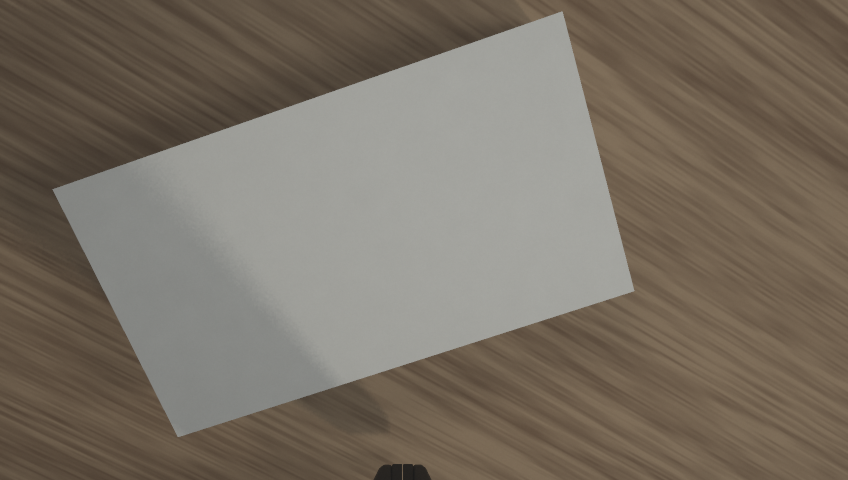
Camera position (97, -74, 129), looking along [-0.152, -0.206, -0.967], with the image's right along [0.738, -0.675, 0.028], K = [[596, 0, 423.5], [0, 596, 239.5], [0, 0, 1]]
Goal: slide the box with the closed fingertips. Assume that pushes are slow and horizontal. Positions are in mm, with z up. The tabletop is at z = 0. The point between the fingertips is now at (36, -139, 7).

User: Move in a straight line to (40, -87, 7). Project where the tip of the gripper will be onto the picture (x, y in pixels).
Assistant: (254, 312)

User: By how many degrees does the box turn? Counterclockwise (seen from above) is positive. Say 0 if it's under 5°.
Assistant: -21
